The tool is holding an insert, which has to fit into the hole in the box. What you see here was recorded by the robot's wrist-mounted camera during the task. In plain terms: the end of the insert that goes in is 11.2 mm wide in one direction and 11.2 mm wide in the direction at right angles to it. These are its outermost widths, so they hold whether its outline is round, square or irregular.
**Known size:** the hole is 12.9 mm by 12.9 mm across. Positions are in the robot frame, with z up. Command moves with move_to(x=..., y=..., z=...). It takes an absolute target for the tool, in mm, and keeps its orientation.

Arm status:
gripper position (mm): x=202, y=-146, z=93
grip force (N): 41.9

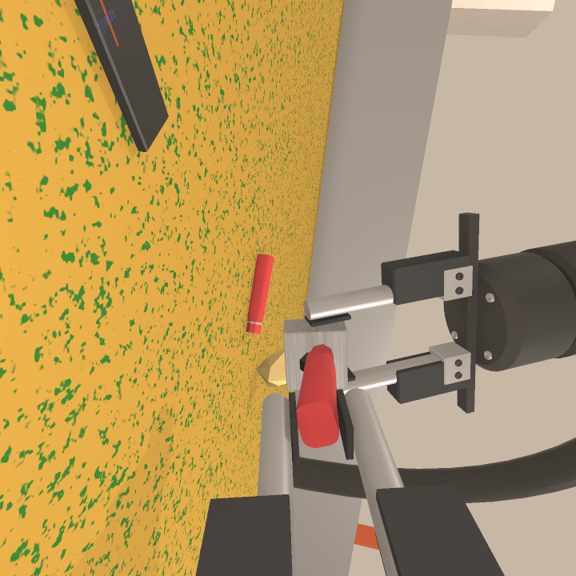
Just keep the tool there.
move_to(x=202, y=-146, z=93)
